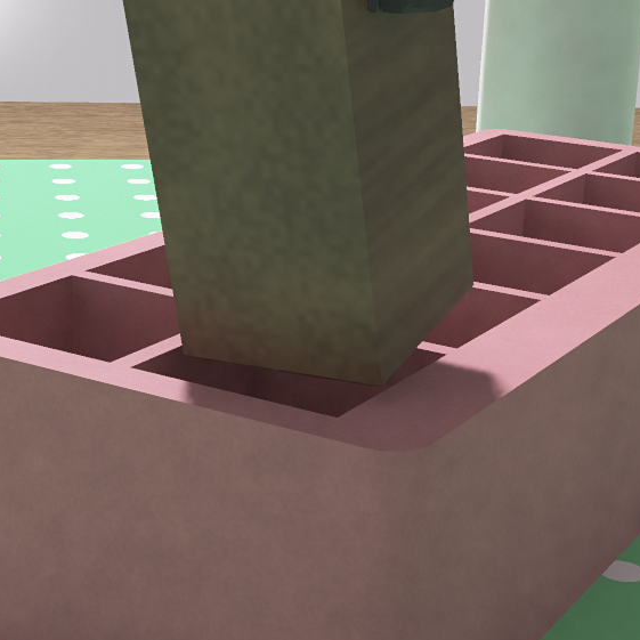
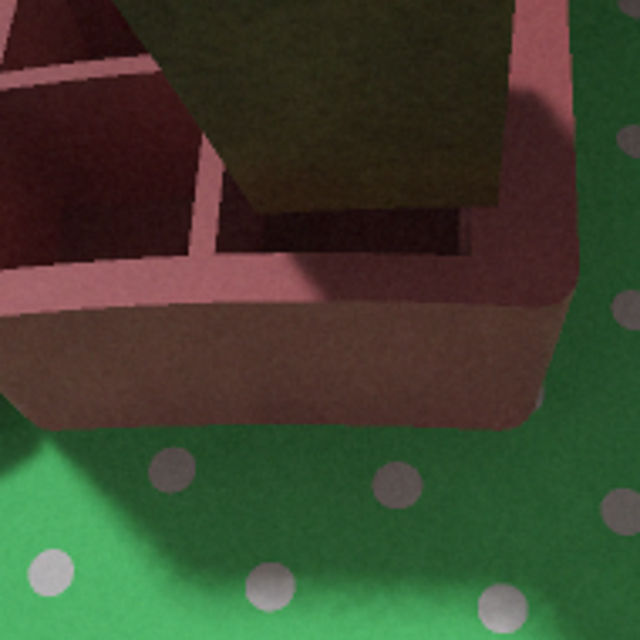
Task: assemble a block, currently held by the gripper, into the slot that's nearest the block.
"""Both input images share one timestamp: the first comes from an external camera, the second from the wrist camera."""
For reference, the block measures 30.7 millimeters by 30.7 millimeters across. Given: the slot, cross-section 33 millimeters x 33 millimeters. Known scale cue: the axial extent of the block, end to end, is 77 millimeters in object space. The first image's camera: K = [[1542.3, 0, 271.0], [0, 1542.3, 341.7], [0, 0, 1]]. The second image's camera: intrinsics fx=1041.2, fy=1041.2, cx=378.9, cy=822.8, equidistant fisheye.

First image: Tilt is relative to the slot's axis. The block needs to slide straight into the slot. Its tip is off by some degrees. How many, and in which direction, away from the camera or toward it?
10 degrees, away from the camera.
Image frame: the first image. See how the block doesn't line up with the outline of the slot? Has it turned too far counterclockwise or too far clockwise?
counterclockwise
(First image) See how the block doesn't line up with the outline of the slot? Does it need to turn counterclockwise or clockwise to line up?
clockwise
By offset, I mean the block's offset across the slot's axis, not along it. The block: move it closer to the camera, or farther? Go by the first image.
Closer
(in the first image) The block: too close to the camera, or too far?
Too far
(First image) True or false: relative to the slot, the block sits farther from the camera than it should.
True
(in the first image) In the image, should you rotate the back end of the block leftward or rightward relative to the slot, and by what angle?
Rightward, 9°
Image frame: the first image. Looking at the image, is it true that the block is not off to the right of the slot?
No
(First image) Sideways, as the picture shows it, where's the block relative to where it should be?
Too far right
